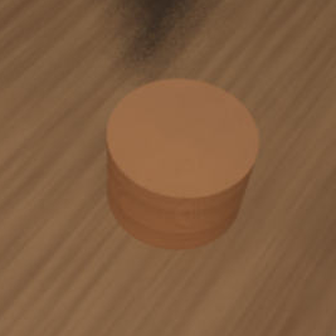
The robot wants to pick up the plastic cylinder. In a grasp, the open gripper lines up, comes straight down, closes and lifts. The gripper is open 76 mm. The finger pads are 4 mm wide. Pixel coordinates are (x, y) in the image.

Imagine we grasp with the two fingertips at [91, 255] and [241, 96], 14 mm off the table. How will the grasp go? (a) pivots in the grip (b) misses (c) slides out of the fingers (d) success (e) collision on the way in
d
